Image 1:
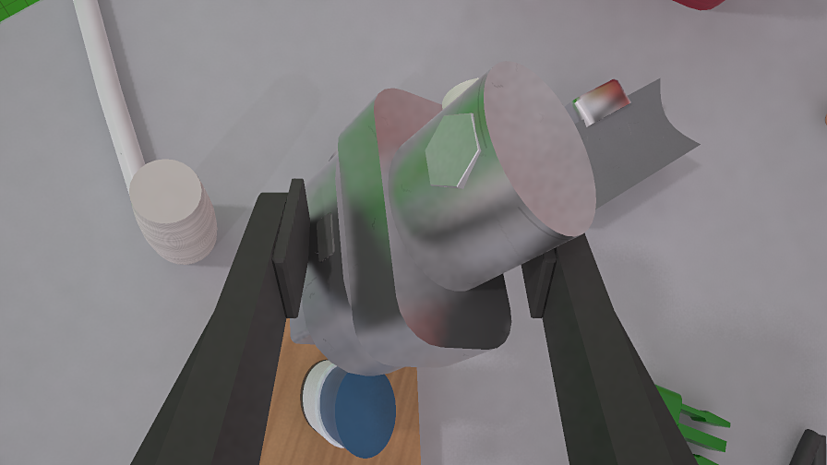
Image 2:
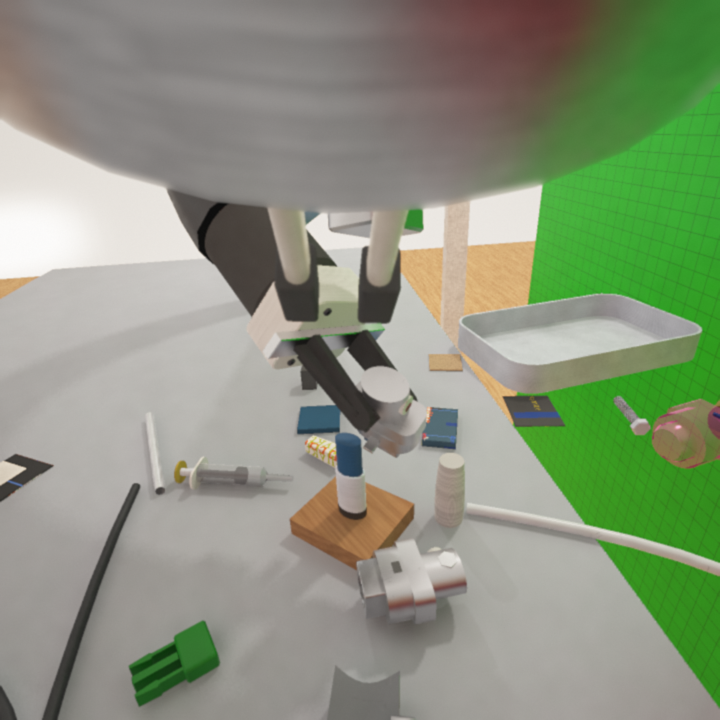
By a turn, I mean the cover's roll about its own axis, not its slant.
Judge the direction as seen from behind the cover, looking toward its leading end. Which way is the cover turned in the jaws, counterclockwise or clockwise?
Counterclockwise
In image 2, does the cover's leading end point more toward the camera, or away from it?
Away
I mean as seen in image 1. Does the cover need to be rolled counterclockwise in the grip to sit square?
No
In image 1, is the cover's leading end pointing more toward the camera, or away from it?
Away
